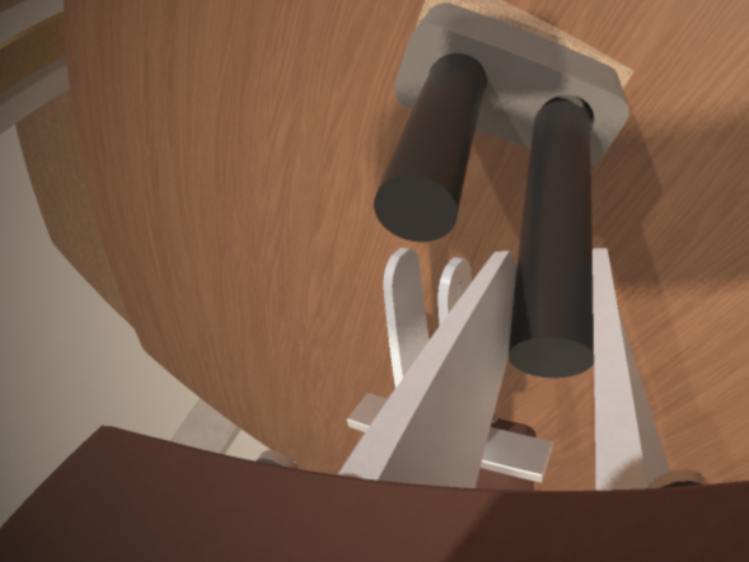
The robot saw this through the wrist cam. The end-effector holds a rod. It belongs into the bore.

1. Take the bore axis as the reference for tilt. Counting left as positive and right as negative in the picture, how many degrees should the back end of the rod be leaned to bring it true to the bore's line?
-4°

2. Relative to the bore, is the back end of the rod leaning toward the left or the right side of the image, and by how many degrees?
Toward the left side, 4 degrees

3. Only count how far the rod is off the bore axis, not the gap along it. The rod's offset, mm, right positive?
-2 mm

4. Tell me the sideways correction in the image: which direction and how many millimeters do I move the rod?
Right, 2 mm

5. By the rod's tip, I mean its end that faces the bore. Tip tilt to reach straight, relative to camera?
4° away from the camera.

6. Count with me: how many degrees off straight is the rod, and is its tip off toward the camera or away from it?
4 degrees, toward the camera.
